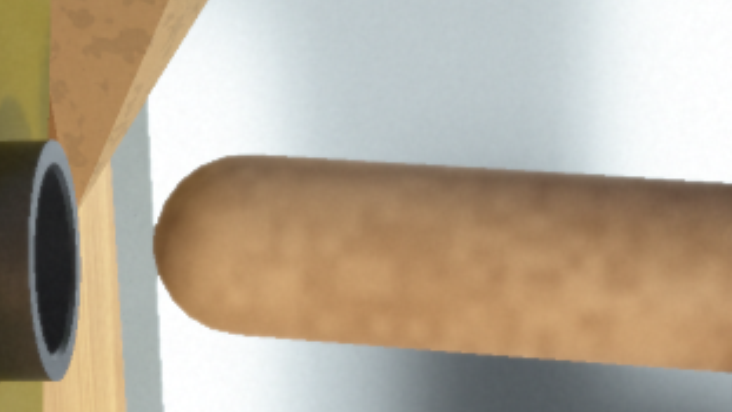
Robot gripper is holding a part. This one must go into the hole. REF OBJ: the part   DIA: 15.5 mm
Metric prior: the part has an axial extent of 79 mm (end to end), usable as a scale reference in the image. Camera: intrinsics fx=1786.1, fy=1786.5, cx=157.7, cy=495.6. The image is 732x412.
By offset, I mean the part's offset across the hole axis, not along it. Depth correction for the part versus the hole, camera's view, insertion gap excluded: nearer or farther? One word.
nearer
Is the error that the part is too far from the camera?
Yes
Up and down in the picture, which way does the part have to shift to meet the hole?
Down
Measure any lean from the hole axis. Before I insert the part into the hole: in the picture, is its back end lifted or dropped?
Dropped
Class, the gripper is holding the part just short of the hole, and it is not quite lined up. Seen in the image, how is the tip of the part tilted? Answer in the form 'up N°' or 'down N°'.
up 4.3°
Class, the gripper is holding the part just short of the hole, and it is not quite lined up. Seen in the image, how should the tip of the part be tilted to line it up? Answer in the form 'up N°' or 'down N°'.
down 4.3°
